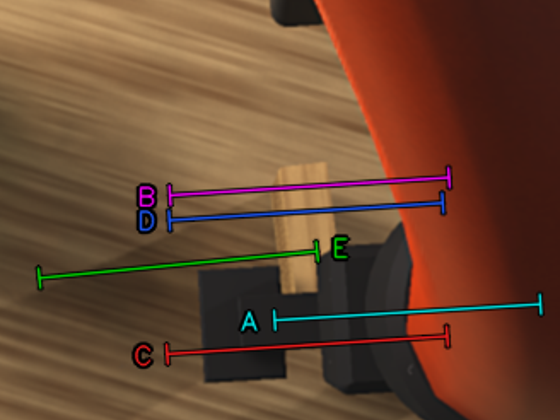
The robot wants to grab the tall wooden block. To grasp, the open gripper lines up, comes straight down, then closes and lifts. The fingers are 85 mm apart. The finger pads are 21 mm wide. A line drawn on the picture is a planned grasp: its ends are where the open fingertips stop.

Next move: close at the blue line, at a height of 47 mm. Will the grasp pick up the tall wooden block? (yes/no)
yes
